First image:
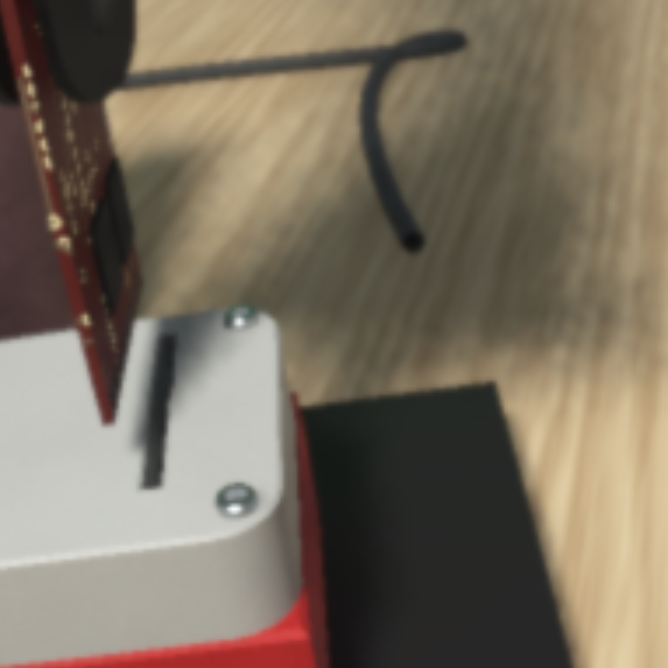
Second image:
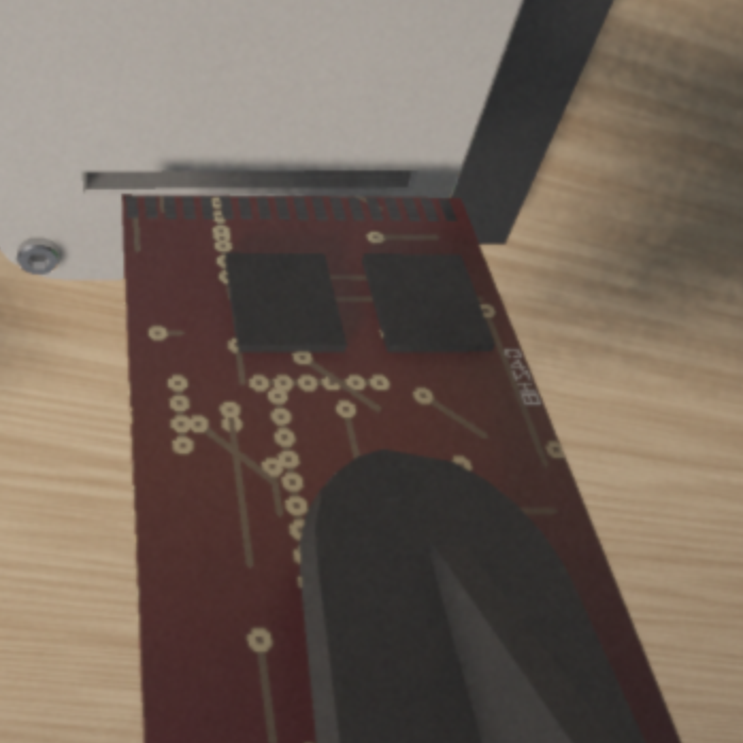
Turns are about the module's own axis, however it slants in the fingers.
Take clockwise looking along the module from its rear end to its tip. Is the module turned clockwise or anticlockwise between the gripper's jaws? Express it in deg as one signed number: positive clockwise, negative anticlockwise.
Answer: -17
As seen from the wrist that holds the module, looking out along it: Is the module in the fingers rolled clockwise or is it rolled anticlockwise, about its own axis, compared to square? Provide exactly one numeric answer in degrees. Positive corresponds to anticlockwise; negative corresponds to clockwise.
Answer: 17
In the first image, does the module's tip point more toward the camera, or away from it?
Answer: away
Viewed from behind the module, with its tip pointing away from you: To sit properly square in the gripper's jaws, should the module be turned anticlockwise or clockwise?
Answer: clockwise
